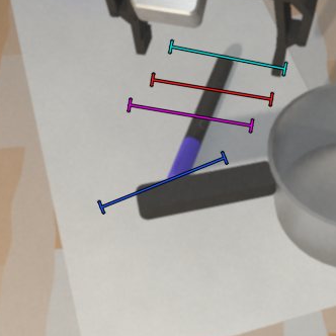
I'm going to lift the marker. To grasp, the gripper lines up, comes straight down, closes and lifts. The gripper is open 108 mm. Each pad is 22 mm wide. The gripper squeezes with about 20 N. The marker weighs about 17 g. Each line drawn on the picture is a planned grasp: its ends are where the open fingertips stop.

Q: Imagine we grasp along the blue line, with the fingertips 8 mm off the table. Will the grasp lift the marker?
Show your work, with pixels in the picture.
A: Open fingertips: (101, 207) and (224, 157)
Way in: clear.
The fingers overlap it by 8 mm from their tips.
They meet a corner or a slope.
That's too steep for friction to hold.
Answer: No.
